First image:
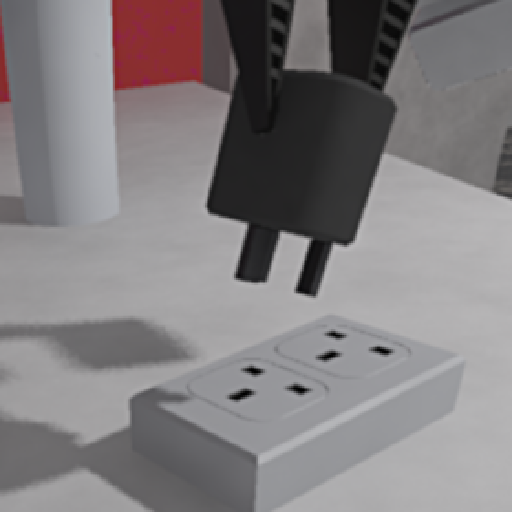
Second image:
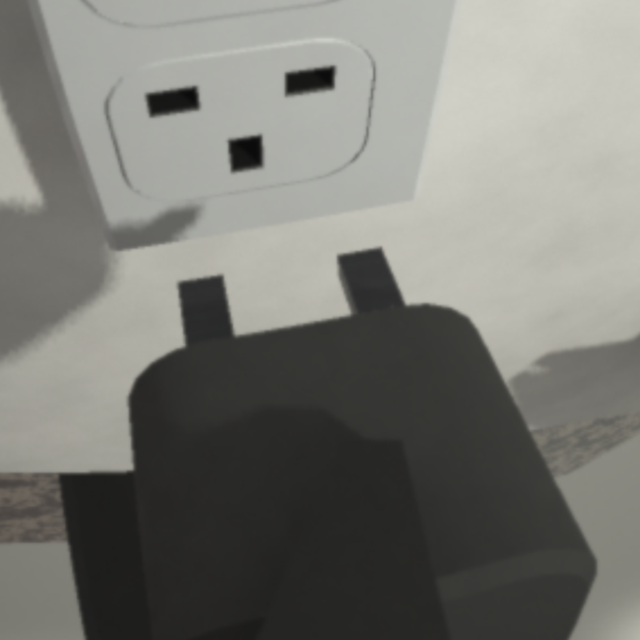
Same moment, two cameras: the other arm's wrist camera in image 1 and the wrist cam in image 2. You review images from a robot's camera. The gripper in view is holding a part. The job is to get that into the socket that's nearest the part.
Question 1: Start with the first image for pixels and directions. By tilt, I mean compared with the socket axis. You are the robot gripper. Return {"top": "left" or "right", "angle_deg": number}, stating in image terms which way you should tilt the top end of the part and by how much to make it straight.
{"top": "left", "angle_deg": 14}
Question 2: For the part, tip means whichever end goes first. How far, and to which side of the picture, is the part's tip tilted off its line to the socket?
14° to the left
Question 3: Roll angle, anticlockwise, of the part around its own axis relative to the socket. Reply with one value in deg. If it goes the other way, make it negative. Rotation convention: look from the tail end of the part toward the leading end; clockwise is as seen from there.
0
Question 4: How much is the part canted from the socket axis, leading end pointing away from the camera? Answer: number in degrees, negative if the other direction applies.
-16
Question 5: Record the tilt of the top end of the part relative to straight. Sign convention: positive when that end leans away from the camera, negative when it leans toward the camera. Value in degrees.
16°
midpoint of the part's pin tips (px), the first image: (261, 284)
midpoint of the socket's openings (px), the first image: (256, 388)
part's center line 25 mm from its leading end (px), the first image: (285, 198)
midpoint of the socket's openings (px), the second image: (244, 128)
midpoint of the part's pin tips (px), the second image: (286, 321)
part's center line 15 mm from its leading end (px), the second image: (308, 399)
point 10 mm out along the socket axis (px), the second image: (254, 177)
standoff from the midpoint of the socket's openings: 35.6 mm
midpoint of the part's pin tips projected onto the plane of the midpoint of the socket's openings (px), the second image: (244, 128)
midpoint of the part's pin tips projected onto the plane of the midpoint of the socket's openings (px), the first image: (255, 388)
